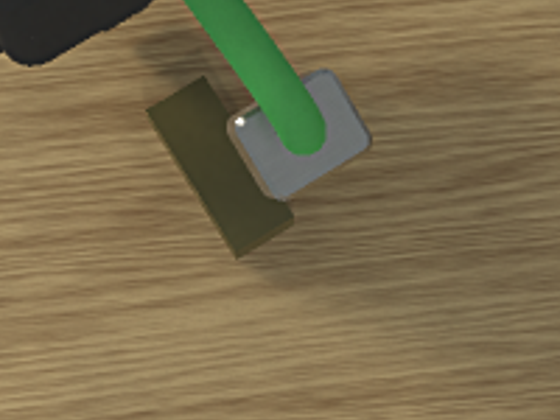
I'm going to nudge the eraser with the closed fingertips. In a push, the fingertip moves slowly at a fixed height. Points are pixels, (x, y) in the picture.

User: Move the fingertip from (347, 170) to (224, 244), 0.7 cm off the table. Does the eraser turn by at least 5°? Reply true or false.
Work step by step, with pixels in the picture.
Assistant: In the picture, it goes mostly left.
The center of mass is at (220, 167).
The push's line passes below the center of mass.
Pushing left, below the center of mass, turns it clockwise.
Answer: true
